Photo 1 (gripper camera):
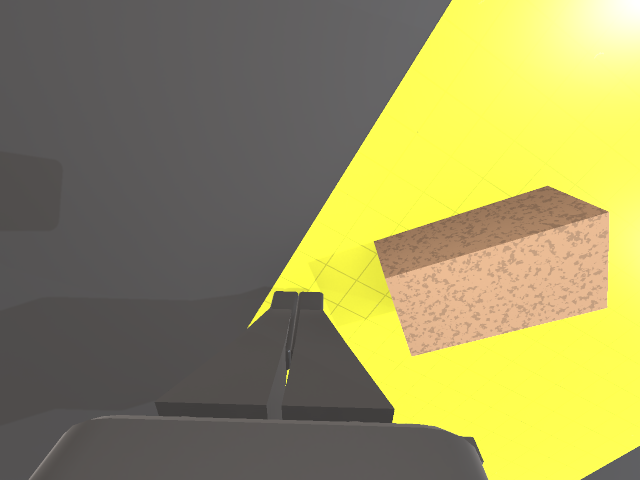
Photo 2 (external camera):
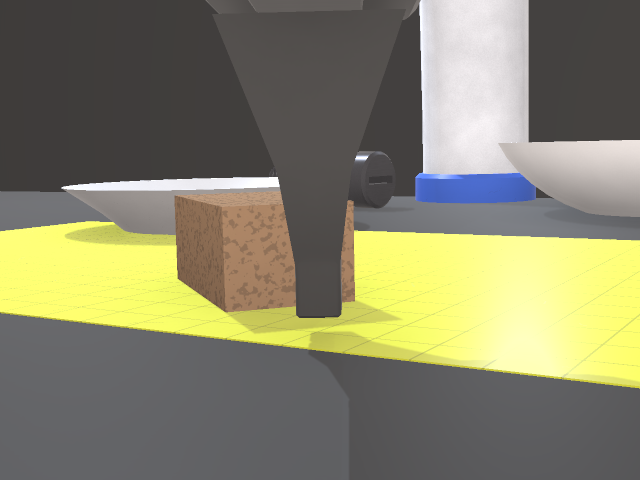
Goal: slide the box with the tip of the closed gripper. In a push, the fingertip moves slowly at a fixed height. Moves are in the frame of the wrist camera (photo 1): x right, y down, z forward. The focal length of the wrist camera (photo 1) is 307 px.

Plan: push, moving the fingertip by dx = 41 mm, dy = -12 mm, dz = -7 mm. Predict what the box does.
It slides along with almost no turn.
